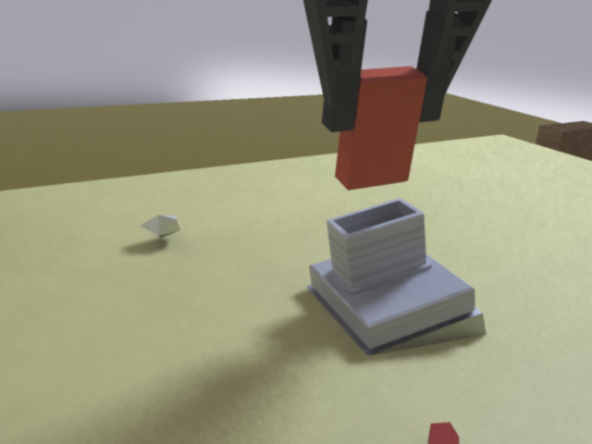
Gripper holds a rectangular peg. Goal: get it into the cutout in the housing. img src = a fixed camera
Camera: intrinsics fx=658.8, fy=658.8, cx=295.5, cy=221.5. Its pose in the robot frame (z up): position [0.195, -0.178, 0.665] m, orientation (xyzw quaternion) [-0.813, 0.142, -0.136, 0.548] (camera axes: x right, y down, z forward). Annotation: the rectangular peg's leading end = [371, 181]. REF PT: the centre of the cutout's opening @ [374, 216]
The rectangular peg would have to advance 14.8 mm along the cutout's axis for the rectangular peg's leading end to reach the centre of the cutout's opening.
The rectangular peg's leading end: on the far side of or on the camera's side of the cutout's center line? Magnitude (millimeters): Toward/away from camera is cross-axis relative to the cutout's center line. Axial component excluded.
0.9 mm to the camera's side
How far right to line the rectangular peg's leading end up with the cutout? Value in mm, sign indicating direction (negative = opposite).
+0.3
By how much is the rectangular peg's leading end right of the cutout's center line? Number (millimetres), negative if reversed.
-0.3
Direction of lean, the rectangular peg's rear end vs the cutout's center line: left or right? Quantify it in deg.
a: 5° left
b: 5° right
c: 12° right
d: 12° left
c
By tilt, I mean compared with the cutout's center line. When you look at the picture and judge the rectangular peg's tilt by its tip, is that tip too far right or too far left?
The tip is too far left.
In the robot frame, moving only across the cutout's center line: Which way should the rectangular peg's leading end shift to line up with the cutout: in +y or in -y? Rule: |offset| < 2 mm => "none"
none
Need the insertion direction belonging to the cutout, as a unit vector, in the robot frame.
[0.21, 0.00, -0.98]
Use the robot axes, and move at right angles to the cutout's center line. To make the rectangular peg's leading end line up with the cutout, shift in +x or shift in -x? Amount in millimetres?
0.6 mm +x
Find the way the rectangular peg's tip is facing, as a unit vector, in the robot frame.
[0.06, 0.18, -0.98]
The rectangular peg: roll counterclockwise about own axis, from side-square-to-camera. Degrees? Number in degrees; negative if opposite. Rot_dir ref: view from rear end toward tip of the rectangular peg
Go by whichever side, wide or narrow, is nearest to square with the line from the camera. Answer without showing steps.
+32
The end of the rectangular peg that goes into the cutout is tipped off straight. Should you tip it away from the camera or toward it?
toward
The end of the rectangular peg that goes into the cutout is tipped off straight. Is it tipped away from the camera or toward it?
away
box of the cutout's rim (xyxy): [332, 200, 417, 233]
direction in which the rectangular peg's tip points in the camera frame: [-0.07, 0.84, 0.53]
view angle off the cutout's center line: 64°
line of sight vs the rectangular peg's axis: 62°
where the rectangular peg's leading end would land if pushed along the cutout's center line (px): [374, 217]
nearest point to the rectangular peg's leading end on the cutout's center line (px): [371, 180]
